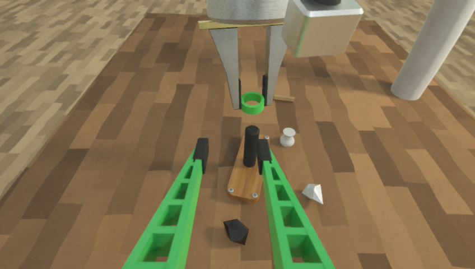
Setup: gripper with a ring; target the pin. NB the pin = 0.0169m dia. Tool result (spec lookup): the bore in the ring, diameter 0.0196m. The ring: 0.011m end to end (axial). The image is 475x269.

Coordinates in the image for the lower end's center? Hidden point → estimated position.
(252, 106)

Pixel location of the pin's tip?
(252, 129)

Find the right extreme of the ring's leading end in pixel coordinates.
(263, 107)

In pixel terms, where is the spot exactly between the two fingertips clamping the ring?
(251, 106)

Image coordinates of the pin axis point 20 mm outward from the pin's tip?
(253, 115)

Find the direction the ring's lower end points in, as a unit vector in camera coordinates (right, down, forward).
[0.01, 0.64, 0.77]

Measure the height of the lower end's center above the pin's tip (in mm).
22 mm

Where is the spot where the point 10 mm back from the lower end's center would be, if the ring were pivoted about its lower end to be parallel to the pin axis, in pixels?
(252, 99)

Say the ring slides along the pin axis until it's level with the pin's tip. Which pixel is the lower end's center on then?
(250, 121)

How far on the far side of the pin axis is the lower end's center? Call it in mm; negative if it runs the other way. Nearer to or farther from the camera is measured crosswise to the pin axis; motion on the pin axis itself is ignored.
13

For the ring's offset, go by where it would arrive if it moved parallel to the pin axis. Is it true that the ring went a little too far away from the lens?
Yes

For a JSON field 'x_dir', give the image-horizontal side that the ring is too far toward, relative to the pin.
left

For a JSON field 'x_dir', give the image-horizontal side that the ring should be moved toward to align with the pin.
right
